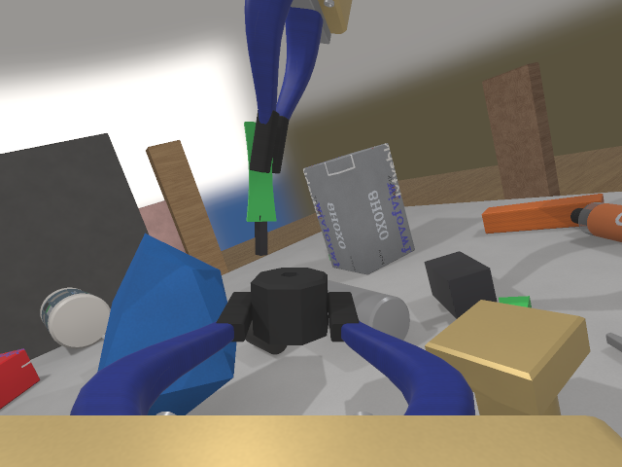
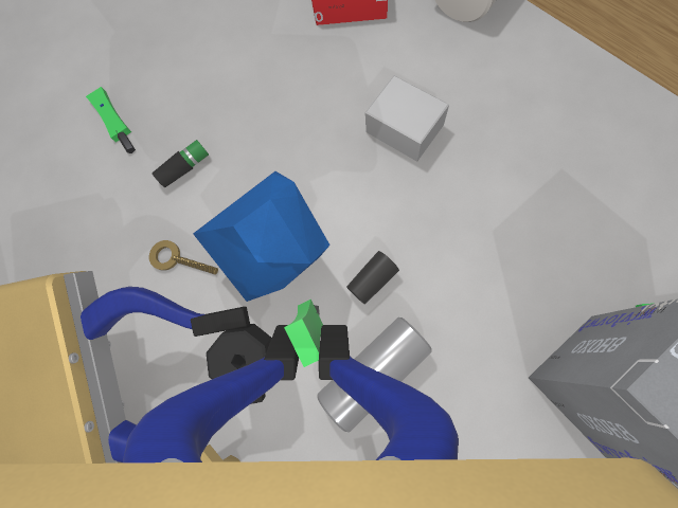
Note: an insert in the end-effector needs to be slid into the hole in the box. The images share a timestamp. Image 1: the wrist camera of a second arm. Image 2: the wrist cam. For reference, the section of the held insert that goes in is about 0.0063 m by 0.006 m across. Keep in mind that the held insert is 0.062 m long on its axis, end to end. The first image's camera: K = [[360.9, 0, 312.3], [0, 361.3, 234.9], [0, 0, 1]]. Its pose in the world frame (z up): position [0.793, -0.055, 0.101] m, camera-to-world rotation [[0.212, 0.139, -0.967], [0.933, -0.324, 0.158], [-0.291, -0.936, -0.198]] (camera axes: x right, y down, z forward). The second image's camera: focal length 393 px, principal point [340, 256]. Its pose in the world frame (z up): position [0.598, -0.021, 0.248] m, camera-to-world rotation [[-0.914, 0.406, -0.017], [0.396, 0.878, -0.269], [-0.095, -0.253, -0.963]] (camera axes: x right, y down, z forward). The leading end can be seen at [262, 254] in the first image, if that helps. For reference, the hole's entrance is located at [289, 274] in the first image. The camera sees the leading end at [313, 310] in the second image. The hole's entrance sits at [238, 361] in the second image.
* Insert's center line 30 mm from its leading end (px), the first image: [260, 193]
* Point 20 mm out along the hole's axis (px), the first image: [288, 222]
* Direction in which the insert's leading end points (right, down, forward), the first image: [0.00, 0.99, 0.15]
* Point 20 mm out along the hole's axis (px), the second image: [227, 374]
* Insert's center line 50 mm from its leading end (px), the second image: [305, 334]
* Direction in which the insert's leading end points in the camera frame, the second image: [-0.02, -0.02, 1.00]
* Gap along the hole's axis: 0.2 mm
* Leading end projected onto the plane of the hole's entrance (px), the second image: [313, 310]
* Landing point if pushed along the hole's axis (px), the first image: [262, 255]
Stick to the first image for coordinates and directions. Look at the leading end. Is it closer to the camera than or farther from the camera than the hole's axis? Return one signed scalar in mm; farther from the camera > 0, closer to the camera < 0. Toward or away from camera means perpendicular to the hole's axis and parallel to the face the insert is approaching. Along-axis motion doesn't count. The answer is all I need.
40.8
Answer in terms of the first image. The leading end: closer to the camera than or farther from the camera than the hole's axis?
Farther
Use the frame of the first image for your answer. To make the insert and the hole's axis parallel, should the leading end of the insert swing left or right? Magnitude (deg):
Right, 2°
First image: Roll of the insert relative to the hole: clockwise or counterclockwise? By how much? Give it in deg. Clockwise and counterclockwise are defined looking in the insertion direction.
Clockwise, 3°
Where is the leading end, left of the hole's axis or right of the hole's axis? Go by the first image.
Left
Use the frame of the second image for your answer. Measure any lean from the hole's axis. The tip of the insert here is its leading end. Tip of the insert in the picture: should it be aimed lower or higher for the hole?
lower
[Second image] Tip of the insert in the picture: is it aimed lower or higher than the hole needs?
higher
